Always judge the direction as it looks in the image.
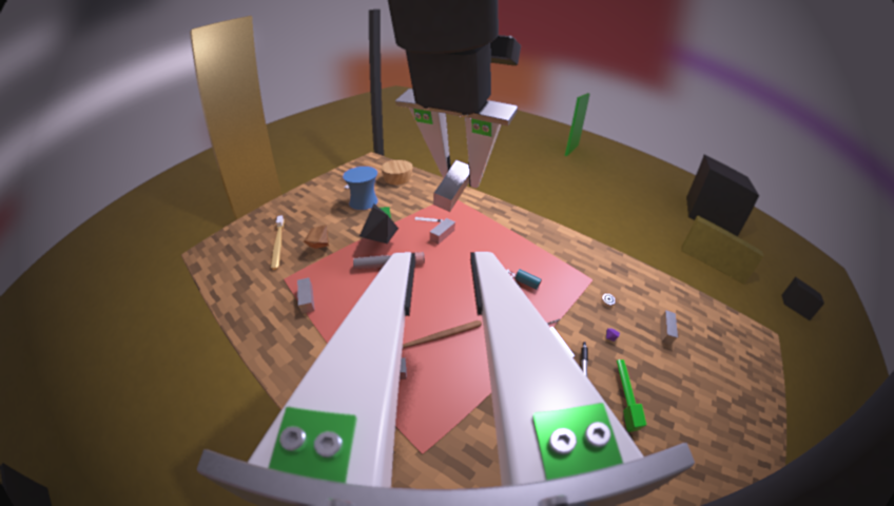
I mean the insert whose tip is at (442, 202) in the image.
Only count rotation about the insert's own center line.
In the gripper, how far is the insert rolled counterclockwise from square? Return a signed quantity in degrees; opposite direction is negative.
-10
